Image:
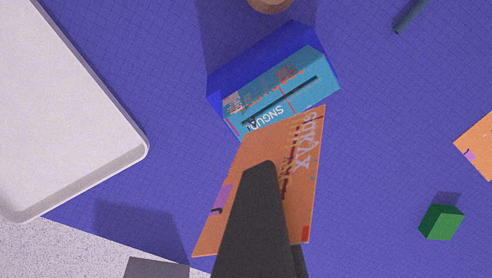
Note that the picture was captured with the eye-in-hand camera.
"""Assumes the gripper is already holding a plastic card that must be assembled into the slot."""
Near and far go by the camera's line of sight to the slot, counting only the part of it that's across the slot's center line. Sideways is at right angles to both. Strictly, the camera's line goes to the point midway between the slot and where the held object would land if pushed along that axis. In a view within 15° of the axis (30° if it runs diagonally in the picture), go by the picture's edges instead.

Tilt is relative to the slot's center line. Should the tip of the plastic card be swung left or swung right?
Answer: It should be swung left.

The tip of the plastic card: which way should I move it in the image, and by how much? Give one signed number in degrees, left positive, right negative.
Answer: 24°

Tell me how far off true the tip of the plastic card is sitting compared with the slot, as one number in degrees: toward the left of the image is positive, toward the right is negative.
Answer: -24°

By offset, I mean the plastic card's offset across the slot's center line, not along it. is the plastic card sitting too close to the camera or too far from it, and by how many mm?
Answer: too far from the camera, 4 mm

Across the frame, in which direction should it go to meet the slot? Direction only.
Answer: right
